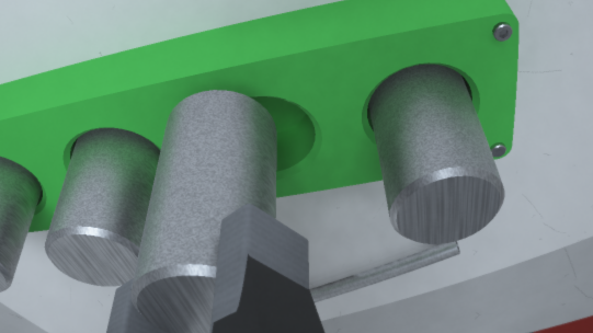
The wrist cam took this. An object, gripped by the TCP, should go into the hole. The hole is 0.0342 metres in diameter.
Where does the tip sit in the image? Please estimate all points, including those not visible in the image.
[221, 130]

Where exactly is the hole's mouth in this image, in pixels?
[262, 141]

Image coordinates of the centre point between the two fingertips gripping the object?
[203, 267]

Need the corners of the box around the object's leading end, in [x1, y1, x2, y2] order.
[172, 91, 270, 164]

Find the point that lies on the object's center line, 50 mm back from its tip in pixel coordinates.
[205, 275]

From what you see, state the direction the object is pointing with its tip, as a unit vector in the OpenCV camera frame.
[0.11, -0.68, 0.72]

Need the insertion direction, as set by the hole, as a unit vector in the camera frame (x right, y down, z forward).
[0.09, -0.70, 0.70]

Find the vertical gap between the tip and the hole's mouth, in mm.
9 mm

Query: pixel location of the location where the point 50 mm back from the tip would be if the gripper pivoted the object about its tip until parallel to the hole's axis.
[209, 279]

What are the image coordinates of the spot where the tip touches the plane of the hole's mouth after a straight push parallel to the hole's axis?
[223, 109]

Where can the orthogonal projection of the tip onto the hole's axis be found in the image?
[262, 162]

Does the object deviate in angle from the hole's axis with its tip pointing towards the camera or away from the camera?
Away

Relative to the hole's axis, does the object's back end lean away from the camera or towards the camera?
Towards

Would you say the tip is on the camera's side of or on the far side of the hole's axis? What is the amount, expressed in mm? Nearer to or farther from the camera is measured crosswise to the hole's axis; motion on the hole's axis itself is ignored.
Camera's side, 13 mm

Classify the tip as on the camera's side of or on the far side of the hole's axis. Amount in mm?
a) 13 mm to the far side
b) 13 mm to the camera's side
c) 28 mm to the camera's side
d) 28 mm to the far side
b

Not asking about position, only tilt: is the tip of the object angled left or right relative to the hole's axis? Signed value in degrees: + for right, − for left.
+1

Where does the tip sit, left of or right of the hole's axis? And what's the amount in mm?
Left, 12 mm

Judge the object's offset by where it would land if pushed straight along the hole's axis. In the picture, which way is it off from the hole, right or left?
left
